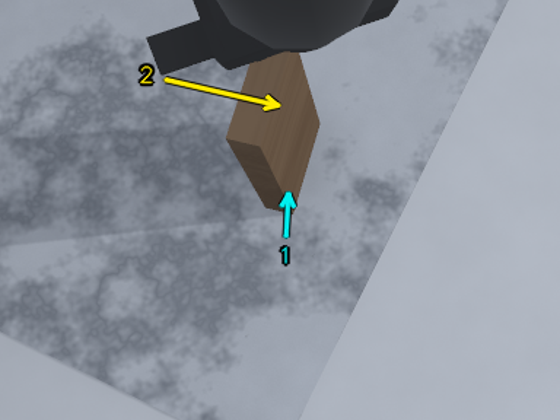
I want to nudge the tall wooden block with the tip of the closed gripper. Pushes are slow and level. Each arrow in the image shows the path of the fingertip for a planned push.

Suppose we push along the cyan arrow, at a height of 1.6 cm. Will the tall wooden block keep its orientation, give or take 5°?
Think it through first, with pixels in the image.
The push goes from (286, 236) to (288, 194).
In the image, it goes mostly up.
The center of mass is at (278, 130). Projected to the push's height, it's at (289, 156).
The push's line passes through the center of mass.
Pushing up, through the center of mass, slides it with almost no turn.
Answer: Yes
